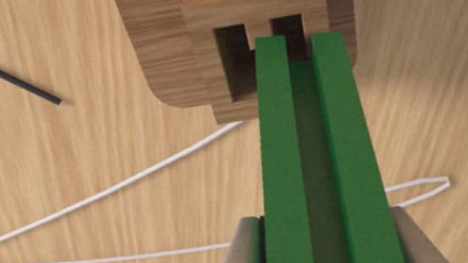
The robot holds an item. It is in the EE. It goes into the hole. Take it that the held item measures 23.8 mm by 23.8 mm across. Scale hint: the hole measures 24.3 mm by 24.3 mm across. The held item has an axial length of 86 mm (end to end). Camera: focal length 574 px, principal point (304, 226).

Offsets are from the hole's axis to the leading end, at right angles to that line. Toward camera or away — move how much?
2.7 mm toward the camera.

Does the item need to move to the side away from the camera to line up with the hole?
No

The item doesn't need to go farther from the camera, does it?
No, it doesn't.

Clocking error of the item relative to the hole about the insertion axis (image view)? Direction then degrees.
CW 7 deg

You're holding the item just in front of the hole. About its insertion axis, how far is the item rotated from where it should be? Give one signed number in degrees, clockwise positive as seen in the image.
+7°

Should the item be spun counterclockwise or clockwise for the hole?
Counterclockwise

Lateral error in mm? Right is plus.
9.3 mm
